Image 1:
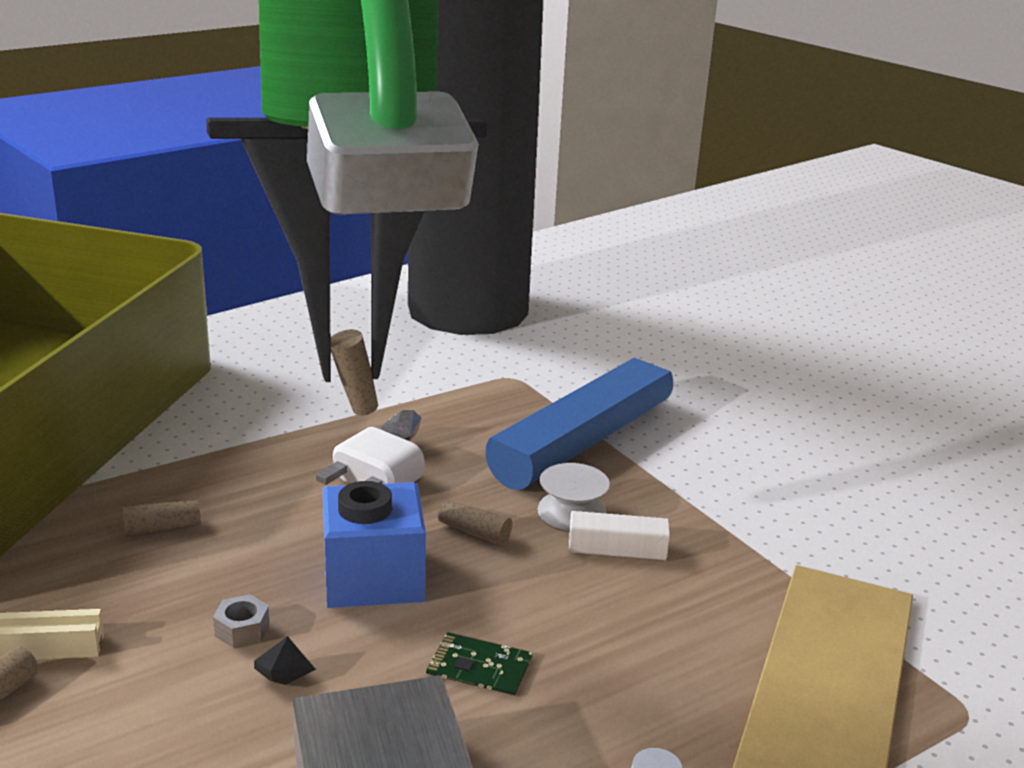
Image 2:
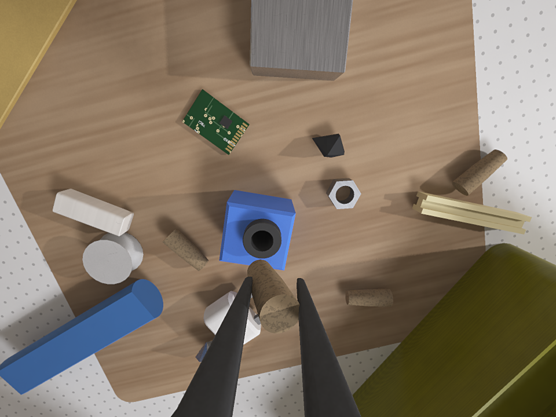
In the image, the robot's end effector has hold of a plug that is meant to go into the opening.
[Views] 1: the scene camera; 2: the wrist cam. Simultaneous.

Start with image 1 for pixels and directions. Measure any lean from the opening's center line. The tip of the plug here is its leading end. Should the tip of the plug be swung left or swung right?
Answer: It should be swung left.
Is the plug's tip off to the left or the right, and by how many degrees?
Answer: The right, 13°
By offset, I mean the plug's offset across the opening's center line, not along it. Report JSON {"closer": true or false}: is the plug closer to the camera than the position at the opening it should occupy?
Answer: {"closer": true}
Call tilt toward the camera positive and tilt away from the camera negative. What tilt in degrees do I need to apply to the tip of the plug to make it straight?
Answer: +6°
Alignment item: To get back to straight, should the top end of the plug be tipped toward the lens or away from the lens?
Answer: The top end should be tipped 6° away from the lens.
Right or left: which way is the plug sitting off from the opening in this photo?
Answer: right
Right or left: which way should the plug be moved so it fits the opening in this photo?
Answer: left
